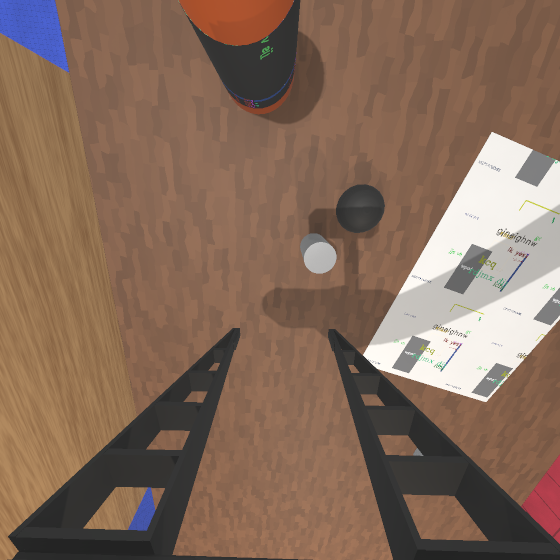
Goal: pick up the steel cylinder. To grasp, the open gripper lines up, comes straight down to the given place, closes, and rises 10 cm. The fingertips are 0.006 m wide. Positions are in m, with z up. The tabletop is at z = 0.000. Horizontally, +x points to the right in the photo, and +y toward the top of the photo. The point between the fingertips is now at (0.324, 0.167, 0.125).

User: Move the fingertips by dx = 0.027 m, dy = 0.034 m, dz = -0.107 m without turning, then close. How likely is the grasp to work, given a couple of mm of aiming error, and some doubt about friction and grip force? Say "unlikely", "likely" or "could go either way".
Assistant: likely

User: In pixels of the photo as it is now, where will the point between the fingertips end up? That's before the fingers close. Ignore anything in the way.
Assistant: (309, 251)

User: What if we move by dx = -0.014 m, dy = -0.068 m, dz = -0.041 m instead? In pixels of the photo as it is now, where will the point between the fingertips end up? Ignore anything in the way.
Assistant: (269, 367)

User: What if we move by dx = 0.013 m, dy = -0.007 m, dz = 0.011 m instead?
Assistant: (303, 350)
